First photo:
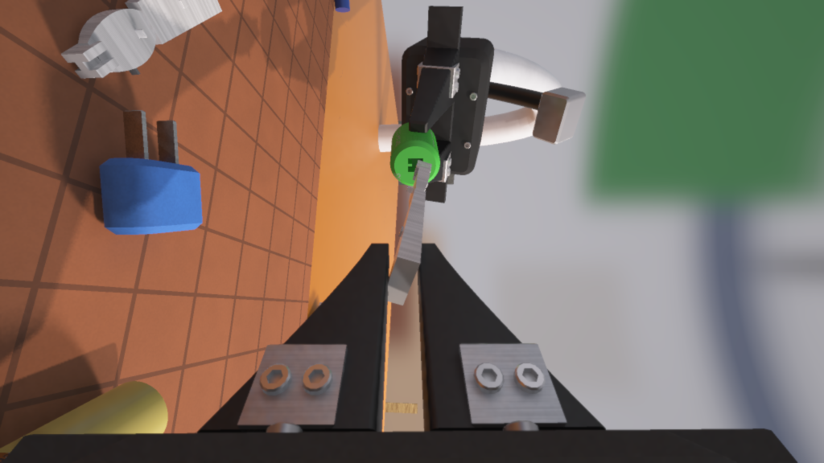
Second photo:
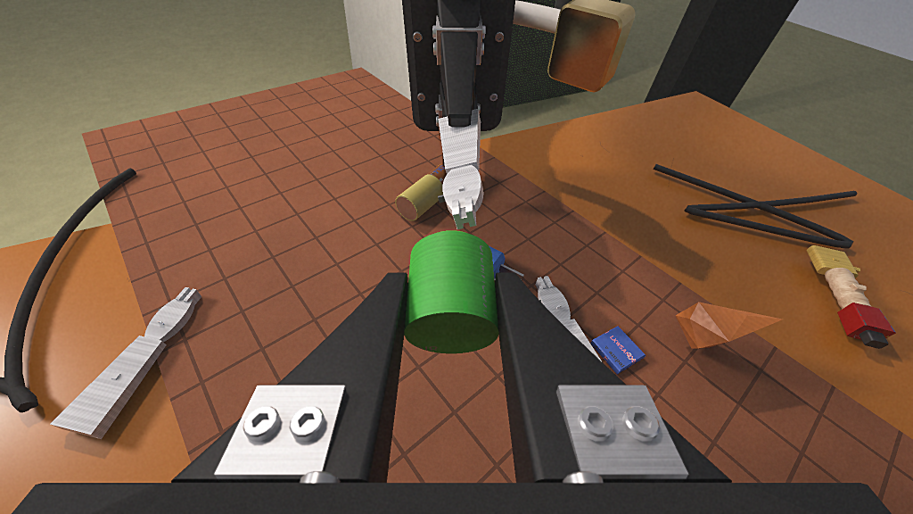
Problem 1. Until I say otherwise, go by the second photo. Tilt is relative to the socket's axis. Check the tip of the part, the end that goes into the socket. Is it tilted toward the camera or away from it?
Toward the camera
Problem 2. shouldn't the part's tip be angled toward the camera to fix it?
no
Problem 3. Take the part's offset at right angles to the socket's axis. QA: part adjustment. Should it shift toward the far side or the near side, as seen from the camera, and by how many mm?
Far side, 3.3 mm
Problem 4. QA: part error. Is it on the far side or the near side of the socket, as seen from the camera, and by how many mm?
Near side, 3.3 mm
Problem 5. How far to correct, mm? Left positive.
4.1 mm
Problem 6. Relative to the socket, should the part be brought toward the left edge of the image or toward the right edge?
It should be brought toward the left edge.
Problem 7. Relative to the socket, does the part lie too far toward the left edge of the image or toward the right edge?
It lies too far toward the right edge.
